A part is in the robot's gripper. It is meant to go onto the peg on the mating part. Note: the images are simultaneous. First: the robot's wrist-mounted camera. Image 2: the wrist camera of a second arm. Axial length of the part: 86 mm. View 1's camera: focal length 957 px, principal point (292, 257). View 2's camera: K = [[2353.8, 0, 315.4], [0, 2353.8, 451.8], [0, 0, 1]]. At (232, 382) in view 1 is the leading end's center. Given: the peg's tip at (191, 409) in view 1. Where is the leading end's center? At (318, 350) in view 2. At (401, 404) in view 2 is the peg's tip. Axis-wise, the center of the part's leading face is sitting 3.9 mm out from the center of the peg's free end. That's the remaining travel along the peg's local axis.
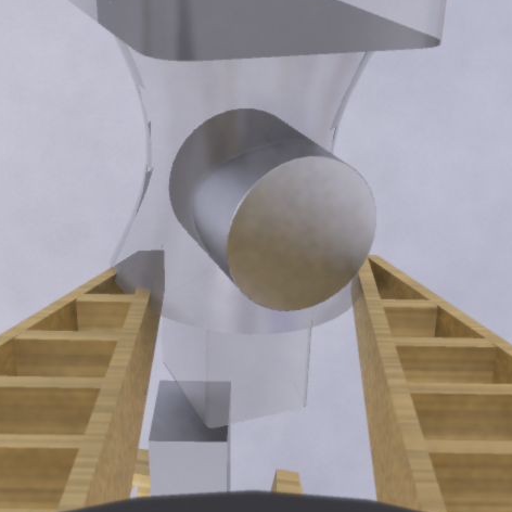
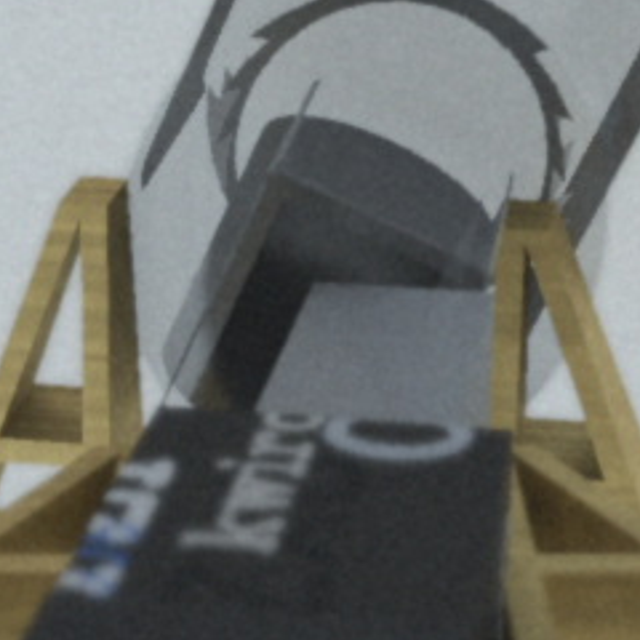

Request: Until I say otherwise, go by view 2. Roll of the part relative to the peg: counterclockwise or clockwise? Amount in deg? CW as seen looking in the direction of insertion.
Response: 24 degrees counterclockwise
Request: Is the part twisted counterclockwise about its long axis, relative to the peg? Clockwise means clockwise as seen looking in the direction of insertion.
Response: yes
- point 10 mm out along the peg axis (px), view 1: (190, 353)
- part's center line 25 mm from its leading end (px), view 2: (367, 218)
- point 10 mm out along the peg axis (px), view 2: (421, 344)
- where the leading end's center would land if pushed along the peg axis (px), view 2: (309, 373)
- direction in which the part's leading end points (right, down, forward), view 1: [-0.05, 0.91, 0.42]
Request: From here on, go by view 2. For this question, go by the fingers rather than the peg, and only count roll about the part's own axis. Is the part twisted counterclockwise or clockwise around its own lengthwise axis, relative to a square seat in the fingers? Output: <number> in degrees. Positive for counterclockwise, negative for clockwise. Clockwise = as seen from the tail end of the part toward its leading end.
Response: +24
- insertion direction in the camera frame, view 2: [-0.17, 0.42, -0.89]
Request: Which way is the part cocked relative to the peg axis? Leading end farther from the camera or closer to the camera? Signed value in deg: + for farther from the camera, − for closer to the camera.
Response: 0
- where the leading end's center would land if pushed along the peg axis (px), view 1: (231, 403)
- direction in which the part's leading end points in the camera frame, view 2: [-0.15, 0.44, -0.89]
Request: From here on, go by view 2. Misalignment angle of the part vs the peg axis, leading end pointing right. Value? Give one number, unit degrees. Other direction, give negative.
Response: +1
